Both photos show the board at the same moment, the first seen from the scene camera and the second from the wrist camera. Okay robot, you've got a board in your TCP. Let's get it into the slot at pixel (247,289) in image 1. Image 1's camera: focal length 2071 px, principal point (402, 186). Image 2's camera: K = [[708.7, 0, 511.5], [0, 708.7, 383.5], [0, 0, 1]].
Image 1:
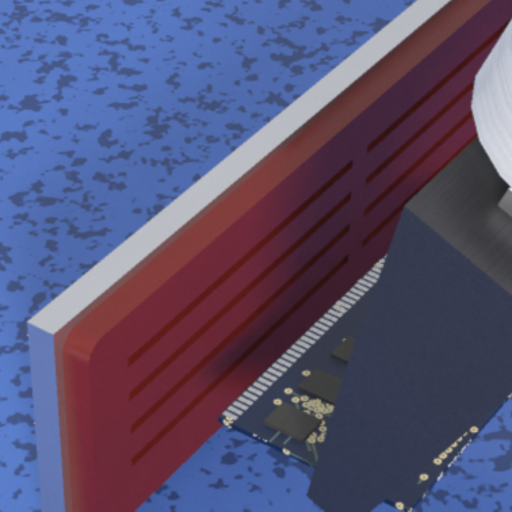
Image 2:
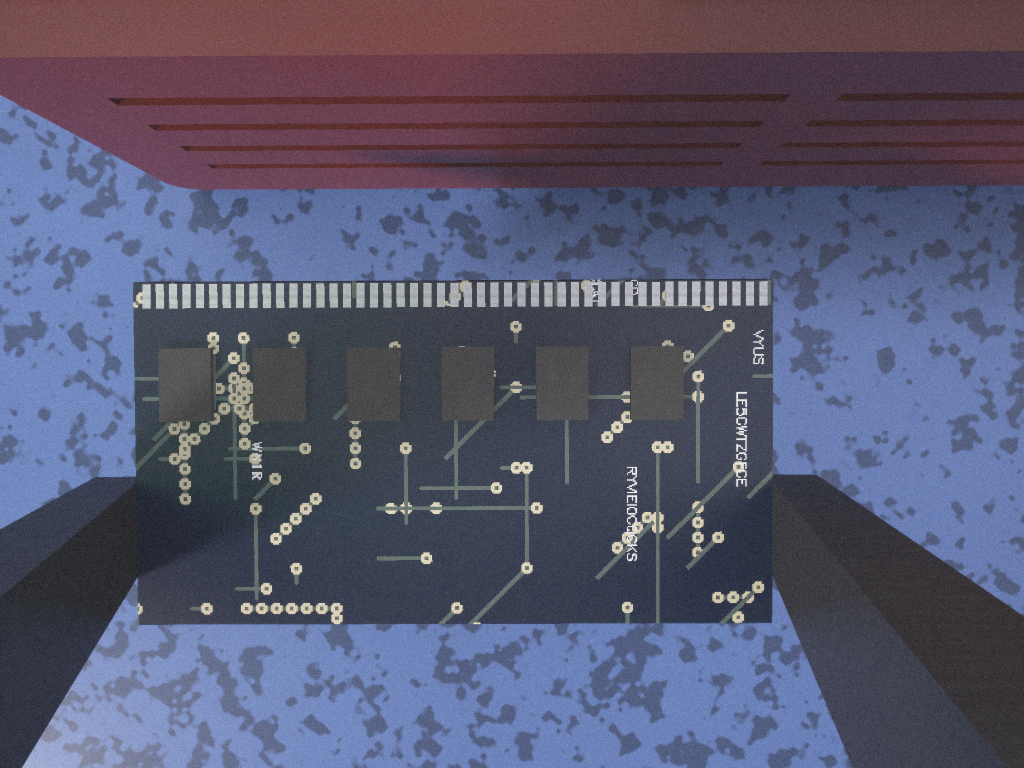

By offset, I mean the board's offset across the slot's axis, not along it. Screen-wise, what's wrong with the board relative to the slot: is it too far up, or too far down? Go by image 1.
It's too far up on the screen.

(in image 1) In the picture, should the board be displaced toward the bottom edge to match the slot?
Yes

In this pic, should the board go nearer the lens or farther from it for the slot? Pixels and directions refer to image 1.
Farther

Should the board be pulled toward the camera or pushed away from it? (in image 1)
pushed

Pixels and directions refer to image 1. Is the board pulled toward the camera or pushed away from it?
pulled
